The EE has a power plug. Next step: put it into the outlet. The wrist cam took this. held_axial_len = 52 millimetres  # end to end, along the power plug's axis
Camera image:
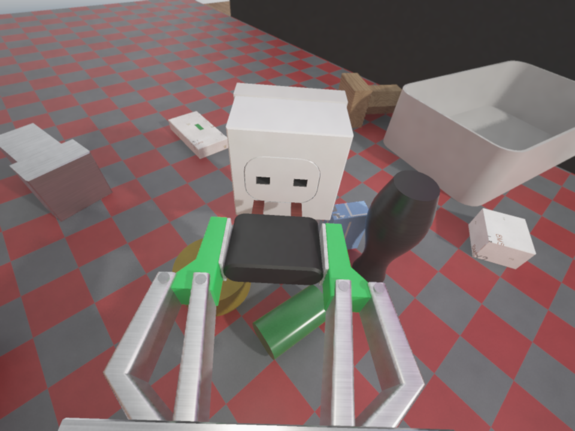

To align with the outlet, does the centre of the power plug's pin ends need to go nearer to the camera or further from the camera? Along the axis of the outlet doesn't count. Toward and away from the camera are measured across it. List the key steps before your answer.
Tip at (277, 203), outlet at (281, 181)
Gap along the axis ≈ 8.3 mm
Pushed straight in, it lands at (278, 193)
Its miss has a component of 12.2 px further from the camera
Scale that way ≈ 1.22 px/mm
Offset = 12.2 / 1.22 = 10.0 mm
So: Nearer
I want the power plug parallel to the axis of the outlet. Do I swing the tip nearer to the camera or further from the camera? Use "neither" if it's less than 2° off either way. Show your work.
If it were straight, the power plug would be seen about 46° from end-on
It's seen about 39° from end-on
Its tail end leans 46 - 39 = 7° nearer to the camera, so its tip points further from the camera
So: Nearer
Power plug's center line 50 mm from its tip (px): (273, 272)
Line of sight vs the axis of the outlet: 42°
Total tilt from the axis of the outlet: 7°
